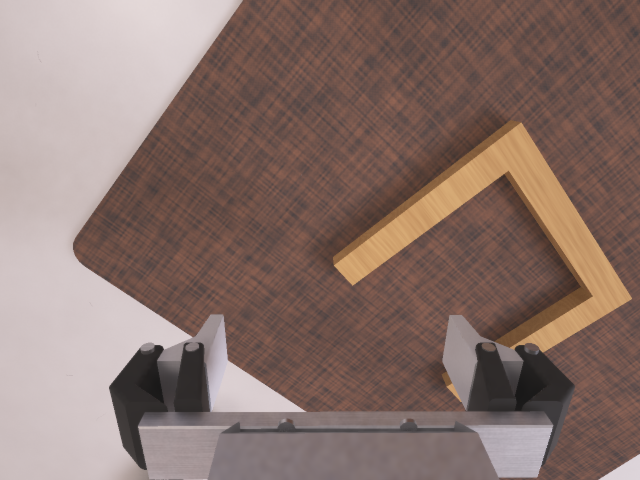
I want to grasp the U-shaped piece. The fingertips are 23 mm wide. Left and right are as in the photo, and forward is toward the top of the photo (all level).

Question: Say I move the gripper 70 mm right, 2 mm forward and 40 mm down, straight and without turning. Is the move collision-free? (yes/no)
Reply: yes
